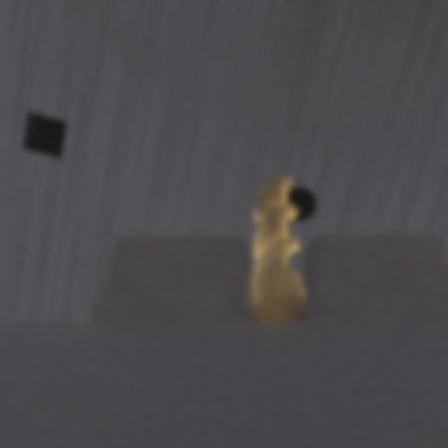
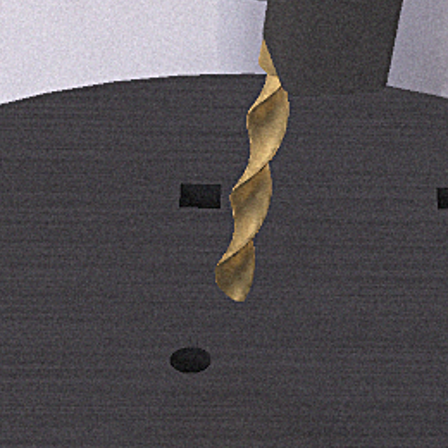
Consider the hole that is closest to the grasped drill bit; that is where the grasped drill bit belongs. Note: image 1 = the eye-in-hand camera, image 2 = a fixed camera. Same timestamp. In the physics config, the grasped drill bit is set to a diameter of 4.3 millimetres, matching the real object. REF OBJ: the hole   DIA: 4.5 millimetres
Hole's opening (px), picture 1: [298, 204]
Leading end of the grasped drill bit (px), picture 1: [275, 189]
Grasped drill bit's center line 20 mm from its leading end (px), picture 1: [276, 246]
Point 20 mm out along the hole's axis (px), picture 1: [281, 283]
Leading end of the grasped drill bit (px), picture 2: [230, 289]
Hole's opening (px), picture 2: [190, 360]
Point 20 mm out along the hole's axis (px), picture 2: [188, 212]
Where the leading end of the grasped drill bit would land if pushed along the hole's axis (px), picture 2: [230, 342]
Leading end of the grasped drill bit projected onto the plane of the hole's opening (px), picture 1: [281, 163]

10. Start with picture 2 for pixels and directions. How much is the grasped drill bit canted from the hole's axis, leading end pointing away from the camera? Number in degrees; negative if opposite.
4

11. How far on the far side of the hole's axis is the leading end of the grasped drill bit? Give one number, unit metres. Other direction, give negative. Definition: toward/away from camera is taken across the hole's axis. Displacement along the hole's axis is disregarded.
0.0029

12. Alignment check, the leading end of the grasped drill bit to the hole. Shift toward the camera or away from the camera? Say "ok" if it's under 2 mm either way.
Toward

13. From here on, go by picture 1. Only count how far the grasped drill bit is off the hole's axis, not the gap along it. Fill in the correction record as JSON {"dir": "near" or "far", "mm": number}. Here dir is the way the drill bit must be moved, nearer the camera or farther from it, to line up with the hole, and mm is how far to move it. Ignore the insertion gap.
{"dir": "far", "mm": 4.4}

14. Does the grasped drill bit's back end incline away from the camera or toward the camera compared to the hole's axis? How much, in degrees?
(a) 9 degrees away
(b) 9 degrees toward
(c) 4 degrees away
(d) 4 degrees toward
b
